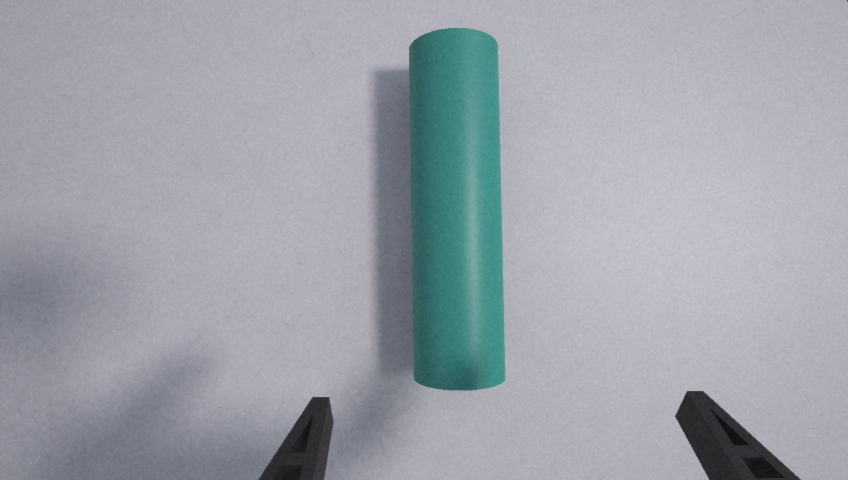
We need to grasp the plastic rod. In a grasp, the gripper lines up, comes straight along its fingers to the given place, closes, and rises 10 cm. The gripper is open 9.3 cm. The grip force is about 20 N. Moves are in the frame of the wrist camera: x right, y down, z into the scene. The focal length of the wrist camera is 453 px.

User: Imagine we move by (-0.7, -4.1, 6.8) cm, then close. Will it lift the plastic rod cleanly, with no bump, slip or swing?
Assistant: No.

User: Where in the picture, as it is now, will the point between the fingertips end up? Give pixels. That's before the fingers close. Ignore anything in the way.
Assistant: (459, 248)

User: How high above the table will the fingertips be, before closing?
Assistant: 4.4 cm

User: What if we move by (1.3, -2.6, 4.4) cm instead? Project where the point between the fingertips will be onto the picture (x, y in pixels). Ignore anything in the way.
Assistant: (521, 290)

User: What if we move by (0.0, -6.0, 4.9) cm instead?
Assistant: (482, 198)
